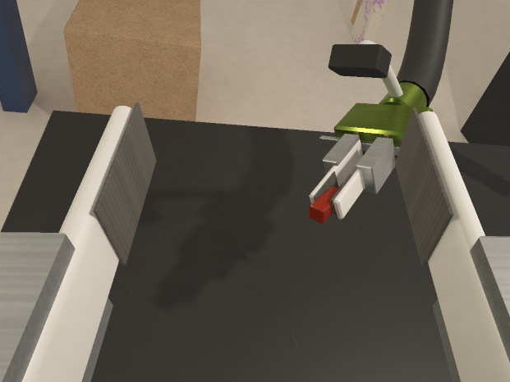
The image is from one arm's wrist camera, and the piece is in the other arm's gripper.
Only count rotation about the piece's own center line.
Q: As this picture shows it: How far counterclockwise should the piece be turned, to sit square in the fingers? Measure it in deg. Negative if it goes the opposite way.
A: 12
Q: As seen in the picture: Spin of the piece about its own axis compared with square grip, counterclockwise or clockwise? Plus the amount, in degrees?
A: 12 degrees clockwise
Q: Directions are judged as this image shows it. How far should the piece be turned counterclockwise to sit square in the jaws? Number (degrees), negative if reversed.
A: 12
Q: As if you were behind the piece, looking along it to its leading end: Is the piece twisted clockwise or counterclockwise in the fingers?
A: counterclockwise
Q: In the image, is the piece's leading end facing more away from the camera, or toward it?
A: toward
